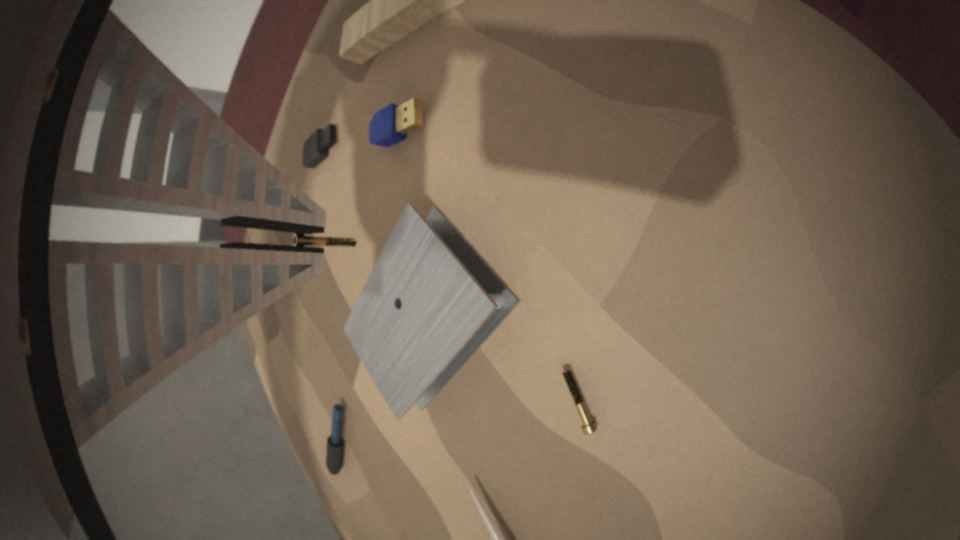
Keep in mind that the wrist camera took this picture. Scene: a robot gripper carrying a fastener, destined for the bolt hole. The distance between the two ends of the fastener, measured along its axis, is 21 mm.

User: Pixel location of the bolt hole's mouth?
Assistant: (398, 303)
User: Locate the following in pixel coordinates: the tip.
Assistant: (354, 242)
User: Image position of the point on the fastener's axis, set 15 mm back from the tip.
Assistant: (312, 240)
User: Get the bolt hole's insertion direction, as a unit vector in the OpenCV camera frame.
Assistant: [0.63, -0.04, 0.78]
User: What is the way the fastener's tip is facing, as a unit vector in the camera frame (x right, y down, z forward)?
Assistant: [0.69, 0.00, 0.73]
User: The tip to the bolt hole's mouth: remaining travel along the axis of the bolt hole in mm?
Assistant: 19 mm
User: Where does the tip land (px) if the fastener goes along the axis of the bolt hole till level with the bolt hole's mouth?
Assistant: (398, 243)
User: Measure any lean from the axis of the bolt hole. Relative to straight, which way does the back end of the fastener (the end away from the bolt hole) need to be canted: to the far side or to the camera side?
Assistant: Camera side
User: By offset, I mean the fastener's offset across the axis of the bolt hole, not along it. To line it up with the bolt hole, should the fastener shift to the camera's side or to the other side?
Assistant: the other side
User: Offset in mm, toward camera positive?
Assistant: 2 mm
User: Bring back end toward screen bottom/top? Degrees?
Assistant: Toward screen bottom, 2°
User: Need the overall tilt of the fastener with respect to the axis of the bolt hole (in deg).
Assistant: 5
